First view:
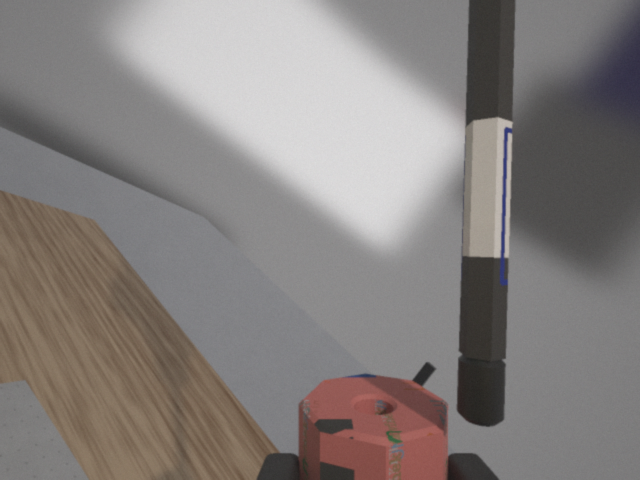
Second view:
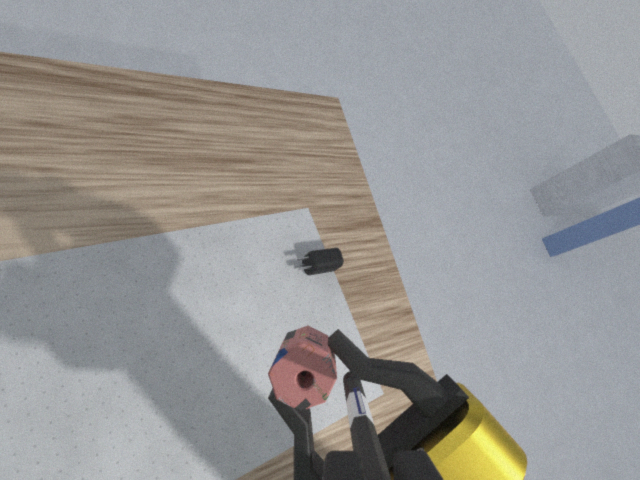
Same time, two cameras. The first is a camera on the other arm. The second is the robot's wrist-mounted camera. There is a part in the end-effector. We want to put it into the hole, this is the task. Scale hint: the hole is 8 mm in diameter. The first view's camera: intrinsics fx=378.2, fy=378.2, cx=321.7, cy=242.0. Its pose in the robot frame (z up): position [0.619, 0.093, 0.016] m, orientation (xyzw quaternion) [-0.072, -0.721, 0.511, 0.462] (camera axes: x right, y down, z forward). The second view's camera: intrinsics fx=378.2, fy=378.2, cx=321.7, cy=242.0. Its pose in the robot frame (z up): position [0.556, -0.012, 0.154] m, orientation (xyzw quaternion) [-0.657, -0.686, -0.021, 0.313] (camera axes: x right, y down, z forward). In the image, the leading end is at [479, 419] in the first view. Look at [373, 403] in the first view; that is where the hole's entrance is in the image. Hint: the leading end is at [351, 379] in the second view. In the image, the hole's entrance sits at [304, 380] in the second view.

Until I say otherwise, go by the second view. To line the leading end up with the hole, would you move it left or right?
left

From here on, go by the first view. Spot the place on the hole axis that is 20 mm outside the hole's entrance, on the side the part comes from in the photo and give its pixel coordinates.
[374, 305]

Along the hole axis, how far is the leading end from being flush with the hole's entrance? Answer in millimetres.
3.0 mm

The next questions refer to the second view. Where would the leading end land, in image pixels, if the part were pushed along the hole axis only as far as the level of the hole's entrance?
[350, 376]

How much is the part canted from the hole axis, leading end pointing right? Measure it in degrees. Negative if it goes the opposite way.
0

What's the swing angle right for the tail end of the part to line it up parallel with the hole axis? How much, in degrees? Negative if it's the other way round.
0

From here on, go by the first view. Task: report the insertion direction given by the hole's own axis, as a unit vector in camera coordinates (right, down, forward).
[0.00, 1.00, 0.03]

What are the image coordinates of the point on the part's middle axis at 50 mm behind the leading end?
[487, 127]

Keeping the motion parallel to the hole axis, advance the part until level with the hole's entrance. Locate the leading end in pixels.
[479, 436]

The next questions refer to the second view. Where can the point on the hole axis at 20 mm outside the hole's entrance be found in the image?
[302, 397]

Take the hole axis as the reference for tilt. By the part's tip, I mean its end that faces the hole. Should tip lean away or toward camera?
toward

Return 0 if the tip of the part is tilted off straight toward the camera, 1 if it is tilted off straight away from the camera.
1

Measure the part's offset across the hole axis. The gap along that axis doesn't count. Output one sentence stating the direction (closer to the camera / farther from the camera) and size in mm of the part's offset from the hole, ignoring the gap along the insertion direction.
The part is 1.2 mm closer to the camera.

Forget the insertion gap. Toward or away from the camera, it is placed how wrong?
Too much toward the camera

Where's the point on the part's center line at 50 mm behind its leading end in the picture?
[361, 426]
